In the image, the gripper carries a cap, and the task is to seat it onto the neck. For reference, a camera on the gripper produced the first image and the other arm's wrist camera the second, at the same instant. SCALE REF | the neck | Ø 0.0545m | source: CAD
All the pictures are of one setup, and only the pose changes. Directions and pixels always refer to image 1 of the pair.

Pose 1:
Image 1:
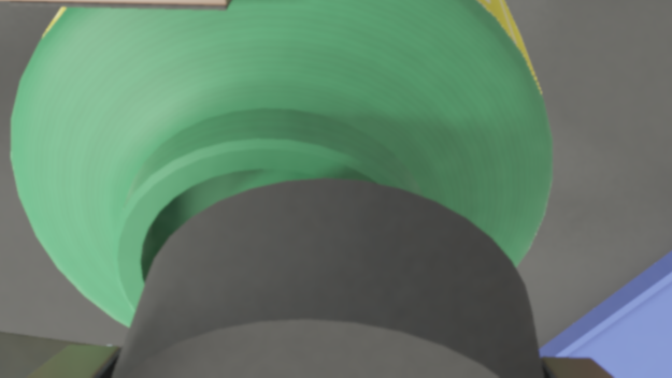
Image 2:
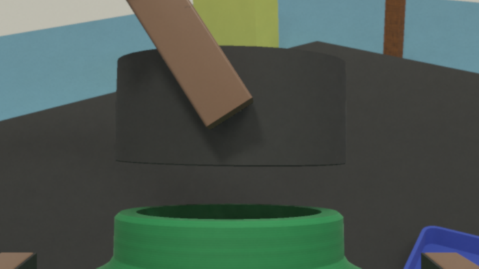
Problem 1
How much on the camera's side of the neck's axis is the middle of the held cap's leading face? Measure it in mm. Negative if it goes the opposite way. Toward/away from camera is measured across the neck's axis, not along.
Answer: 0.9
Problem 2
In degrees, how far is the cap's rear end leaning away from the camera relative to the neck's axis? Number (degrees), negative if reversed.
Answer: 1
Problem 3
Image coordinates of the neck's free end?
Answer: (273, 274)
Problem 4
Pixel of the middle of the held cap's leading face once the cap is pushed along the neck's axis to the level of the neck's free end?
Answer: (336, 274)
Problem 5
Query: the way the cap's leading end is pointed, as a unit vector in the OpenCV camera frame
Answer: [0.06, -0.55, 0.83]

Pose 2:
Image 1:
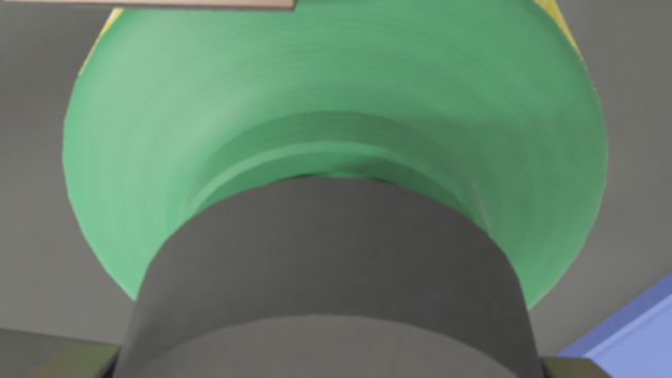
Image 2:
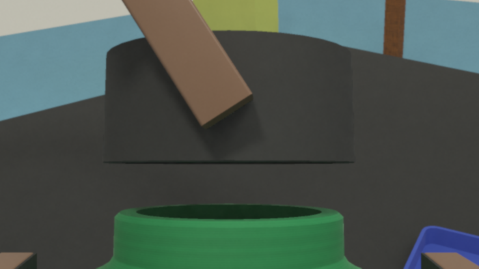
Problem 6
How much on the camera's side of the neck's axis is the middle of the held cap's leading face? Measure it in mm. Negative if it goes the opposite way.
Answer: 0.0
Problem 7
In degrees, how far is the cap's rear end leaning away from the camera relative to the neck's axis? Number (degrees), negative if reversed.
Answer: 0
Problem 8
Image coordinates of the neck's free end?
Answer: (332, 277)
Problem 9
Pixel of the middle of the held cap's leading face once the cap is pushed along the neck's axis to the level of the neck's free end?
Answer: (332, 277)
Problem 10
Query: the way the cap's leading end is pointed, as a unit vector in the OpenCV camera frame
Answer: [0.01, -0.54, 0.84]

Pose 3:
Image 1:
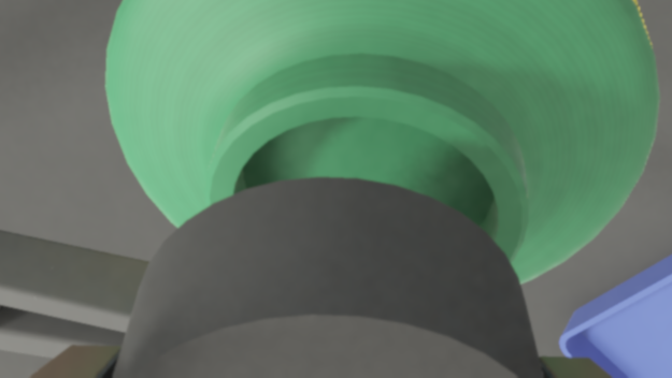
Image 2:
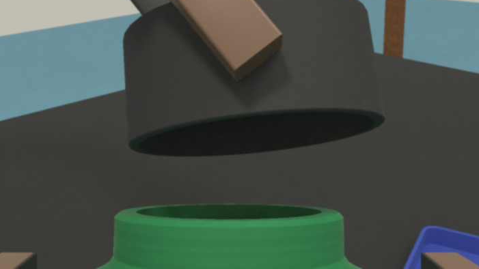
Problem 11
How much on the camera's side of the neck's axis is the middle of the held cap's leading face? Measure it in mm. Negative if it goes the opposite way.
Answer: -7.0
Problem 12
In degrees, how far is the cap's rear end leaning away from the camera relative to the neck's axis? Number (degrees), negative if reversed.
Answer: -6
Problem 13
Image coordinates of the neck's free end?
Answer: (363, 220)
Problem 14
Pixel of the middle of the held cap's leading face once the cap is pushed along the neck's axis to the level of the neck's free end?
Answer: (342, 246)
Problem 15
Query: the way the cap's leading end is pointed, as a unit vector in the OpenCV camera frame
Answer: [0.01, -0.54, 0.84]

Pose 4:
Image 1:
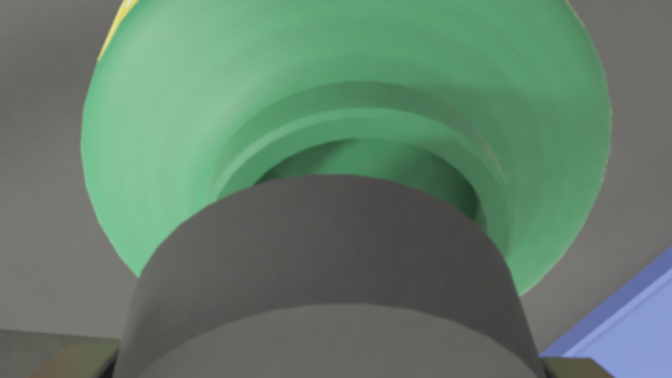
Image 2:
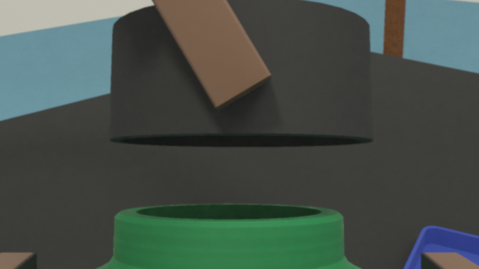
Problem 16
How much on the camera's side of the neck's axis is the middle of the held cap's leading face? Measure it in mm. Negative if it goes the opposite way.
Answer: -2.6
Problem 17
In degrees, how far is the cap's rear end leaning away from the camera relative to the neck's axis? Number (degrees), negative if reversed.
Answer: 0
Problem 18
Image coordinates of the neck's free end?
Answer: (359, 246)
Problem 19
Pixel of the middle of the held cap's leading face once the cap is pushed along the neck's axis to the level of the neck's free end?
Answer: (321, 261)
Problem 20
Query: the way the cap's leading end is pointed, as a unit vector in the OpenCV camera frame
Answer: [-0.05, -0.51, 0.86]
